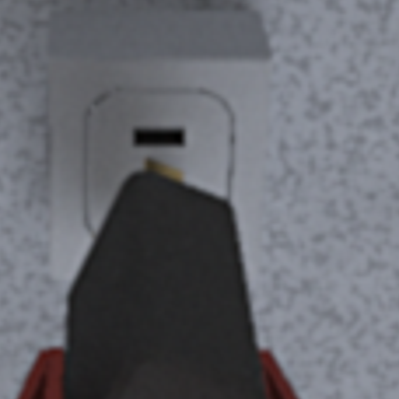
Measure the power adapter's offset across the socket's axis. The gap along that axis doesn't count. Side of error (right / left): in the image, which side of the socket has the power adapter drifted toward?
Left

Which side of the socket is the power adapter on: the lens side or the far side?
the far side

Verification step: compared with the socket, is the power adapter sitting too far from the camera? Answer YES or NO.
YES

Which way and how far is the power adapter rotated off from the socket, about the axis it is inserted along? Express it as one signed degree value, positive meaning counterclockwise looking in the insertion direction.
-24°

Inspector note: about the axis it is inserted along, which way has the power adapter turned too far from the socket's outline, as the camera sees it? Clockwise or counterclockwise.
clockwise

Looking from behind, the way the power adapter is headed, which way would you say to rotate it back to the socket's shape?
Counterclockwise.
